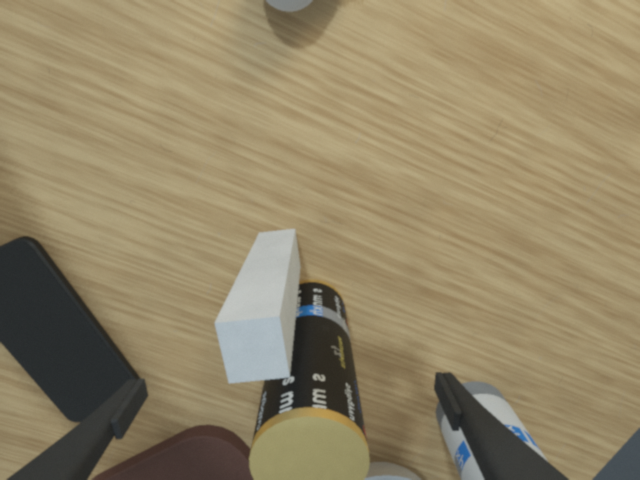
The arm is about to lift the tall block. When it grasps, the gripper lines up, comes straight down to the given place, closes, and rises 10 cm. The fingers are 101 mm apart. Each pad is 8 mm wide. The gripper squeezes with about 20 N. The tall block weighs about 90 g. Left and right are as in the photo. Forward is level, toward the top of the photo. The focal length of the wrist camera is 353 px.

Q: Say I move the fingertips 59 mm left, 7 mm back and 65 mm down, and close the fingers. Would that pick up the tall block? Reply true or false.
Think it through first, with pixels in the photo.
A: Open fingertips: [92, 311] and [283, 307]
Their height above the table: 83 mm
Way in: a finger hits the tall block at [277, 359].
Answer: false

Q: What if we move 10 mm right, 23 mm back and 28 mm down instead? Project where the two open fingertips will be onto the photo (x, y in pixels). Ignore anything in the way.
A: [205, 383] and [430, 378]

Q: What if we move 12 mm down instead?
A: [161, 363] and [423, 357]
